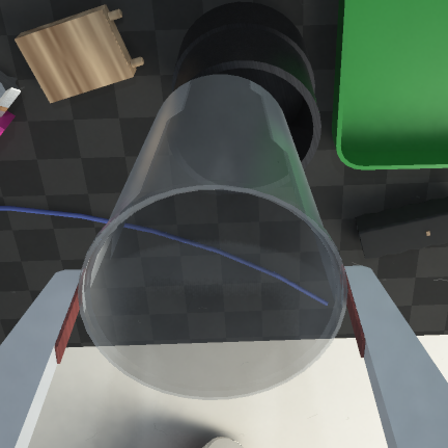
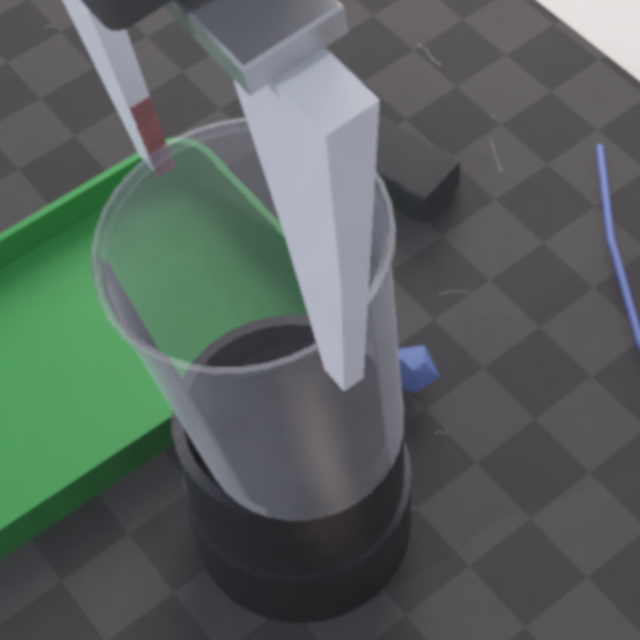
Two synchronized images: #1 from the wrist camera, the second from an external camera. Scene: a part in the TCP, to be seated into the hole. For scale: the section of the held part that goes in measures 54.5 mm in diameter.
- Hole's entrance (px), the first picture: (243, 131)
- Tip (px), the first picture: (221, 137)
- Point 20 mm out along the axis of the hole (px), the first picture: (244, 158)
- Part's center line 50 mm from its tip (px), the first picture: (218, 207)
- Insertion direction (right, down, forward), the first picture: [-0.01, -0.44, 0.90]
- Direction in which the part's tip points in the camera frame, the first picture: [-0.03, -0.35, 0.94]
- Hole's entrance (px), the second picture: (287, 412)
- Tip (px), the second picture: (303, 426)
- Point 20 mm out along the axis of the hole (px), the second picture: (281, 374)
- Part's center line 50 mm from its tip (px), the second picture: (272, 333)
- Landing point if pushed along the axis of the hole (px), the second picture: (304, 437)
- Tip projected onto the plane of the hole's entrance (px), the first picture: (221, 130)
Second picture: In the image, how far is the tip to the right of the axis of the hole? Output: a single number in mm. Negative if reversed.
4
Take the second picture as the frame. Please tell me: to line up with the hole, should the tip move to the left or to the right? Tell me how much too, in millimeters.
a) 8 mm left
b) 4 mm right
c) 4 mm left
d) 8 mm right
c
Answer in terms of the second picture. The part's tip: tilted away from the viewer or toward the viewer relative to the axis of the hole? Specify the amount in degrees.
Away, 2 degrees
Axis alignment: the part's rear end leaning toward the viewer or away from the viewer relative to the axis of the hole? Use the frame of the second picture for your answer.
Toward
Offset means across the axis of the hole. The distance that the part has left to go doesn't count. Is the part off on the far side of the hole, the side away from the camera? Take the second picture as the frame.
No
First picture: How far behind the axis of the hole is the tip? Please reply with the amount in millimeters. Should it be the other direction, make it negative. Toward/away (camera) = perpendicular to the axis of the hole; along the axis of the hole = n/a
0
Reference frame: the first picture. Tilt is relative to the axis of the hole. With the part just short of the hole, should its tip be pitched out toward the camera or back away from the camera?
Out toward the camera
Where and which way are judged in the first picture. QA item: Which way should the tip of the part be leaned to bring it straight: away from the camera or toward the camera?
The tip should be leaned 5° toward the camera.
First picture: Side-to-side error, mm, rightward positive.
-9 mm
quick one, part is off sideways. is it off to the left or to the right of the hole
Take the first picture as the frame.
to the left
